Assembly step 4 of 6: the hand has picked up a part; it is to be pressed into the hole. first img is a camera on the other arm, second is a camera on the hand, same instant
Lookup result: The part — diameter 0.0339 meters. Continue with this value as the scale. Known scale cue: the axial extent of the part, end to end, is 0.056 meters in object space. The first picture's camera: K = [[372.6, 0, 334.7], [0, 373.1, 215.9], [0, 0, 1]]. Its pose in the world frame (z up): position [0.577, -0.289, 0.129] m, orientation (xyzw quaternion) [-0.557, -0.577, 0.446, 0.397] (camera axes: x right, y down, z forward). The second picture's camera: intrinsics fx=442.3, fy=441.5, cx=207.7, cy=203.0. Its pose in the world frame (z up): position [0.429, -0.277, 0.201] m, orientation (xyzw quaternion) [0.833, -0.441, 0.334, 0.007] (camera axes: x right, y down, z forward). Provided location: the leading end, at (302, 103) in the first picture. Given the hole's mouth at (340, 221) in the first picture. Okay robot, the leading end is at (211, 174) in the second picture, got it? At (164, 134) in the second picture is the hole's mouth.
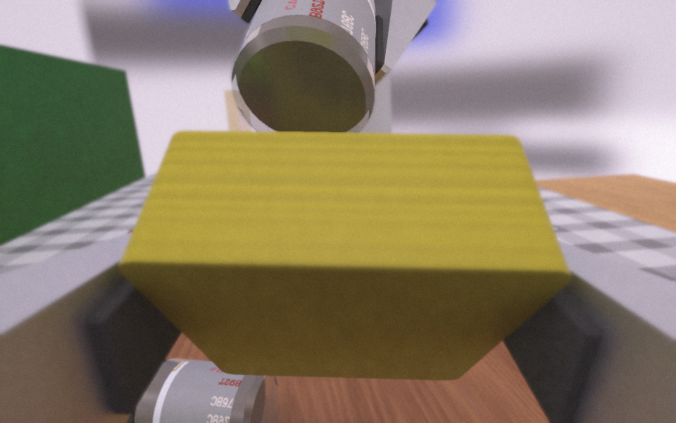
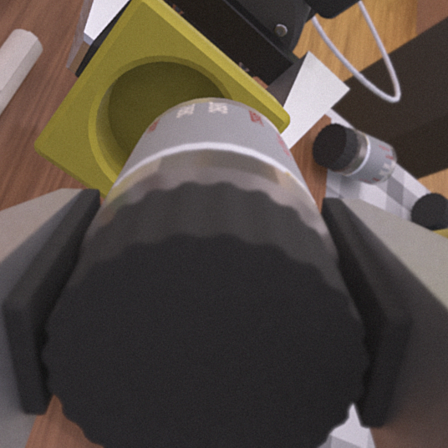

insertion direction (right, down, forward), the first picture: [-0.03, 0.81, -0.58]
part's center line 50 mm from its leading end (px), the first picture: (321, 7)
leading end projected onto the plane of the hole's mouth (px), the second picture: (207, 137)
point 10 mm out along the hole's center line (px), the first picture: (341, 183)
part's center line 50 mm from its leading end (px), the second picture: (206, 331)
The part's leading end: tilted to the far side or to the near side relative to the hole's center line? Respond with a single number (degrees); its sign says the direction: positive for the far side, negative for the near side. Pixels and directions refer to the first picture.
-1.7
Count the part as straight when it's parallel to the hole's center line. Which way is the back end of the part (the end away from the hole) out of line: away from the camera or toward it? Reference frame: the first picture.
Away from the camera
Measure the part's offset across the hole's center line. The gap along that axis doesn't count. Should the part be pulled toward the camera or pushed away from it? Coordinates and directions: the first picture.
pushed
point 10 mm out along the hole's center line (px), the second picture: (162, 145)
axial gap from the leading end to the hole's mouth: 29 mm
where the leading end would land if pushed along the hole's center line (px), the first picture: (289, 200)
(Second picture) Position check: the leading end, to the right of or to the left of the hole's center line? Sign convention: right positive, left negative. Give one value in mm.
12
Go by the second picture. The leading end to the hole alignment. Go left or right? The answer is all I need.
left
